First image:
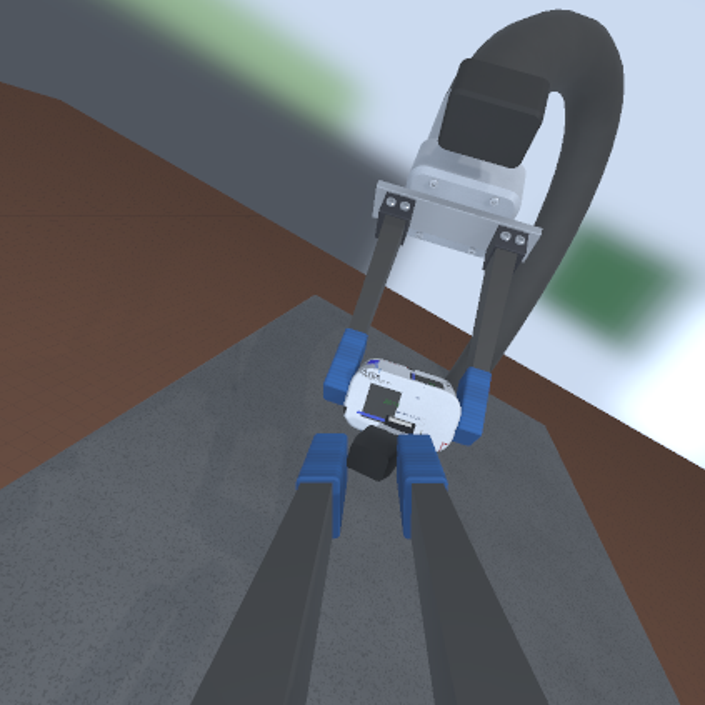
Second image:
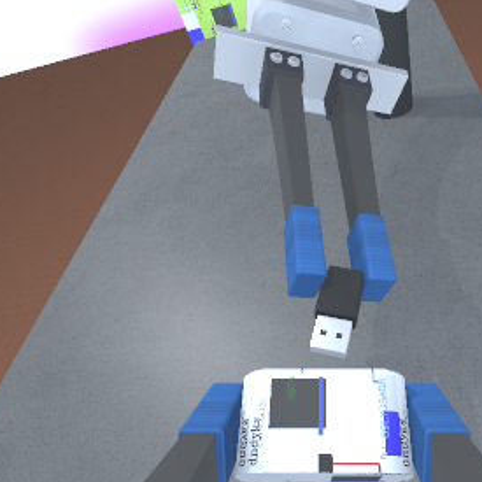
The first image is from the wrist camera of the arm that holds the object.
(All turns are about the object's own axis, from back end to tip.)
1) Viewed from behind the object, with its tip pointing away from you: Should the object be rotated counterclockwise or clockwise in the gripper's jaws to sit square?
Counterclockwise
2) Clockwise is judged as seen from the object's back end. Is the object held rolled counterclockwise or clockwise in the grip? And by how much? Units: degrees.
Clockwise, 18°
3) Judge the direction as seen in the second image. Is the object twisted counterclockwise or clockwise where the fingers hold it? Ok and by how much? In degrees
Counterclockwise, 18°
